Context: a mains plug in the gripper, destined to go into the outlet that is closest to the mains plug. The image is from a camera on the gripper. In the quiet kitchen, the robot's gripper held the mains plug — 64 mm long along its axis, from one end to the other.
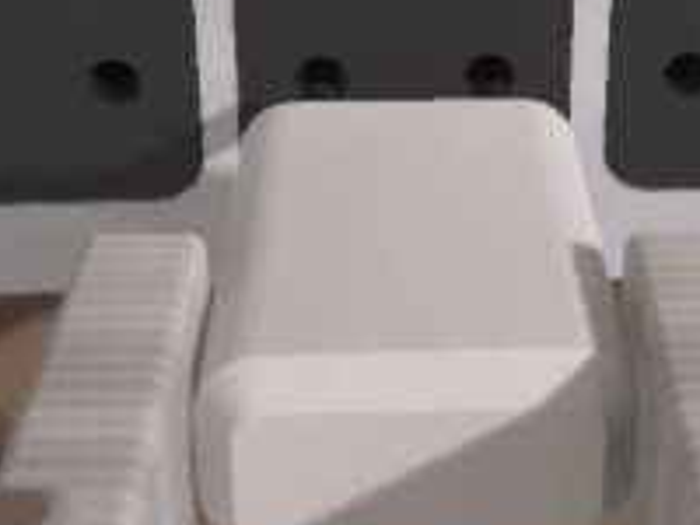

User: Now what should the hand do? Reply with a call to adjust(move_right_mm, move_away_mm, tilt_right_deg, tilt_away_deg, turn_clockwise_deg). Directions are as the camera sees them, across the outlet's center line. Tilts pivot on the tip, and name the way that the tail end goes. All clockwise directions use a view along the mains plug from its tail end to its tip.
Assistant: adjust(0.0, 0.5, 0, 0, 0)

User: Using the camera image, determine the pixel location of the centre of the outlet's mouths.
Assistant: (405, 79)

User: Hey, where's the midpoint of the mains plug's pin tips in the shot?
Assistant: (406, 97)

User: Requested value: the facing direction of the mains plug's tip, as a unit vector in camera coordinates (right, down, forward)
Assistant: [-0.07, -0.39, 0.92]

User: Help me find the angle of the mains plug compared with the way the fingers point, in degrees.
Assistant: 2

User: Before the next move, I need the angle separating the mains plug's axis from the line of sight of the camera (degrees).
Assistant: 25

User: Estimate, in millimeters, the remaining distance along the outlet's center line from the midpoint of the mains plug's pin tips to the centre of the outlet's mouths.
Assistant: 5.8 mm

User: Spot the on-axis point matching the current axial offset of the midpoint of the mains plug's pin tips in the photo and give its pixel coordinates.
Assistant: (406, 101)

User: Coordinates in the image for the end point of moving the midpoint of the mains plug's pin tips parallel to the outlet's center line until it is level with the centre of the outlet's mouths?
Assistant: (405, 75)

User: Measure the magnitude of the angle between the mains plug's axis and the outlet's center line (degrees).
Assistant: 0
